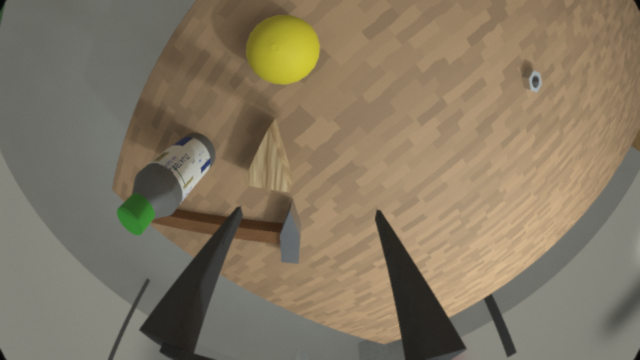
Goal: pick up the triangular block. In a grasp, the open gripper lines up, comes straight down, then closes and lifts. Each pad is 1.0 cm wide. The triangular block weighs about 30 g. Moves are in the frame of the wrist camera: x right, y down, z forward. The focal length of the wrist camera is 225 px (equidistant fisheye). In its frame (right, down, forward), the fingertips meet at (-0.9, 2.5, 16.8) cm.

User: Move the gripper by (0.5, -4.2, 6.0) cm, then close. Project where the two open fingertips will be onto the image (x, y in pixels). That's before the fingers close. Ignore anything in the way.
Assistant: (266, 163) and (366, 165)

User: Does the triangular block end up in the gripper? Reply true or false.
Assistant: false
